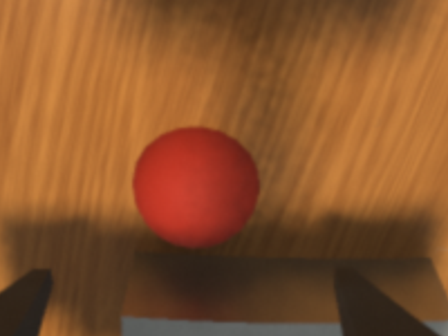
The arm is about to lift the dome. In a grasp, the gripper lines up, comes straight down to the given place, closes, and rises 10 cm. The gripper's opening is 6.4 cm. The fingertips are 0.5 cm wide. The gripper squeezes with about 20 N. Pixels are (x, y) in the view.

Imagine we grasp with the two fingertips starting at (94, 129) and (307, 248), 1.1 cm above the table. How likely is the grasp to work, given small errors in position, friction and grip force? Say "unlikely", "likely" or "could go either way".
could go either way
